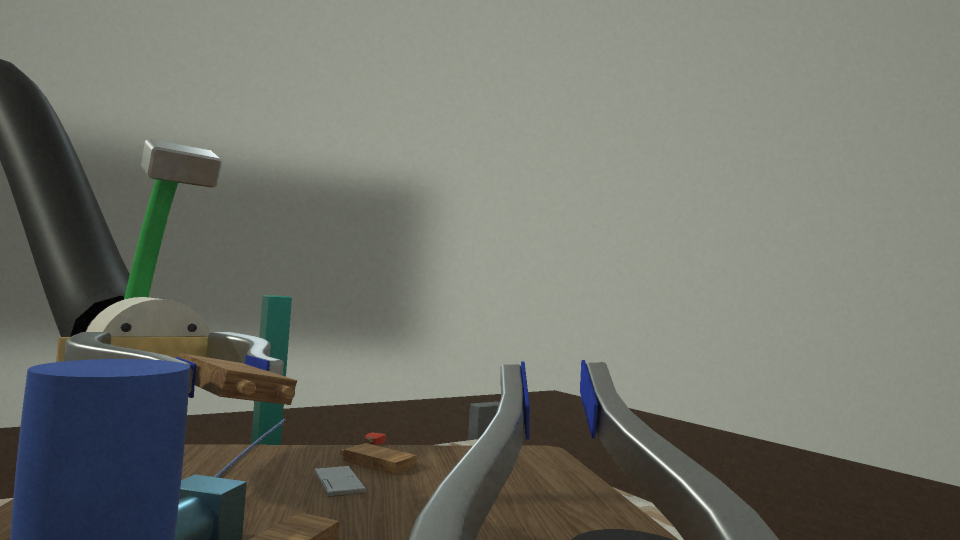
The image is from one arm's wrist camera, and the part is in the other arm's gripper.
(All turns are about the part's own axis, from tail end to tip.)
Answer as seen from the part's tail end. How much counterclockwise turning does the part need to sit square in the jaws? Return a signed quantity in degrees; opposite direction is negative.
-11.4
